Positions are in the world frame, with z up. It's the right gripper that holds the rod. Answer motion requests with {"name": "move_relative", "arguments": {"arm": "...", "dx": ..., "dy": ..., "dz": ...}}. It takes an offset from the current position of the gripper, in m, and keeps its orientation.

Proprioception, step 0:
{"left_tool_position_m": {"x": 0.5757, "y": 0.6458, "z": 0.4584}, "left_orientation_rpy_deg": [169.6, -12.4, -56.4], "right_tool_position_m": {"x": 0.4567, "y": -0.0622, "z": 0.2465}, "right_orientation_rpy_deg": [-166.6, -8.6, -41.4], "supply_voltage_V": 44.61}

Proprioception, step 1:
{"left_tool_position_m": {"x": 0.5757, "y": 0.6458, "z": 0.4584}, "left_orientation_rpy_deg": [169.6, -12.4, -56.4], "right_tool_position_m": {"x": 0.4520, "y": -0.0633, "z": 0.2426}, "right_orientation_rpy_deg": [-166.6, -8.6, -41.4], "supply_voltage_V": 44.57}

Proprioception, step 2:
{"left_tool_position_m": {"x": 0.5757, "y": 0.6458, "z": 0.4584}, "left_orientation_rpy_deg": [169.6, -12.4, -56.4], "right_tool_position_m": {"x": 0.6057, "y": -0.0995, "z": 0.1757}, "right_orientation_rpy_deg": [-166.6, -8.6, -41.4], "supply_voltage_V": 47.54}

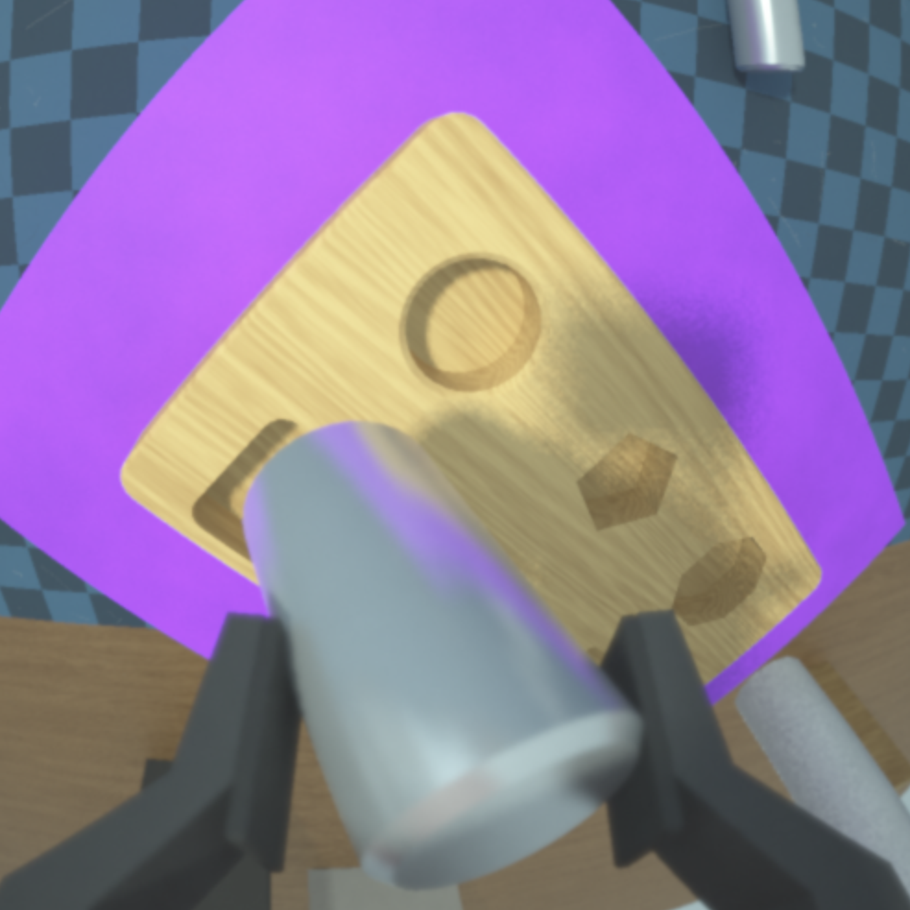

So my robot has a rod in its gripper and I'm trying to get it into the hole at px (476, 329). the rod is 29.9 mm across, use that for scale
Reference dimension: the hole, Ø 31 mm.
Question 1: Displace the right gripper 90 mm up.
{"name": "move_relative", "arguments": {"arm": "right", "dx": 0.0000, "dy": 0.0000, "dz": 0.0900}}
